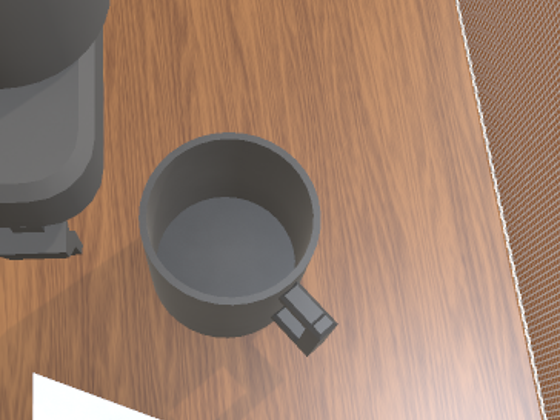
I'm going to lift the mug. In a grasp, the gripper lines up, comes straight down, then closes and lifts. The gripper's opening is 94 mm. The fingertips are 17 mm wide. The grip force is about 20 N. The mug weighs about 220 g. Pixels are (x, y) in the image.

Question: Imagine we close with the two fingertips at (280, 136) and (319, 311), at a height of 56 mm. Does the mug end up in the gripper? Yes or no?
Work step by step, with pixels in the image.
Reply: Way in: a finger hits the mug at (306, 308).
Answer: No
